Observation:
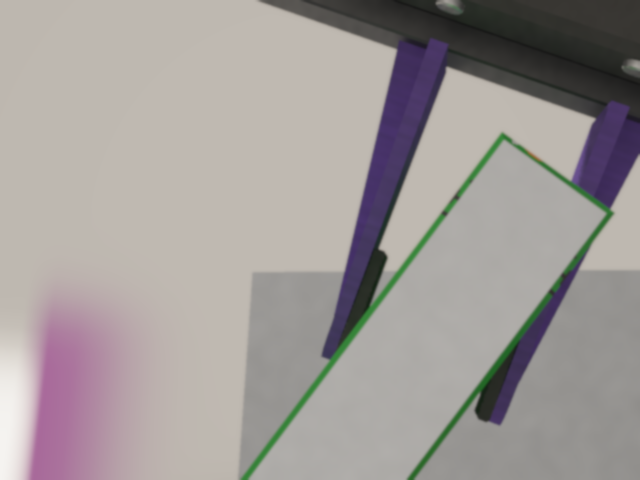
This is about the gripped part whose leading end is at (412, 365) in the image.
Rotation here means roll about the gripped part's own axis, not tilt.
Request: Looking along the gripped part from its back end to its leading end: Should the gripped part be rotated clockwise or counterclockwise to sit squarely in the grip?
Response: clockwise
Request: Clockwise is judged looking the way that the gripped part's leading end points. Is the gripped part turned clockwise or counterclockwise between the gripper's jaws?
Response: counterclockwise
